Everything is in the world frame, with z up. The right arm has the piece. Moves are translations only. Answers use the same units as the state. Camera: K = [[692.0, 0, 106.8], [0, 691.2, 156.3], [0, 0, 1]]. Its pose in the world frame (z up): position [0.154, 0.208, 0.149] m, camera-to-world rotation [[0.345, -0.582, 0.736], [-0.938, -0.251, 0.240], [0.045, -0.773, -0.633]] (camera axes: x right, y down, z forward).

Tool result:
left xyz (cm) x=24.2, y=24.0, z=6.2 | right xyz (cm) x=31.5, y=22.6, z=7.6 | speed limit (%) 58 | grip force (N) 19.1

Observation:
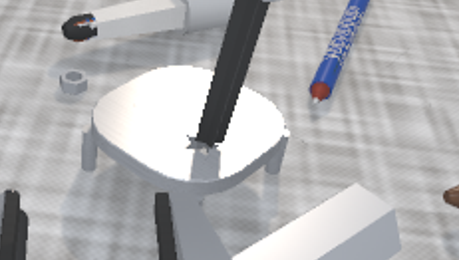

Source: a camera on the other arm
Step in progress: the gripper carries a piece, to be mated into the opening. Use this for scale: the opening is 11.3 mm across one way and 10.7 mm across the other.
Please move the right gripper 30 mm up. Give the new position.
x=31.5, y=22.6, z=10.6
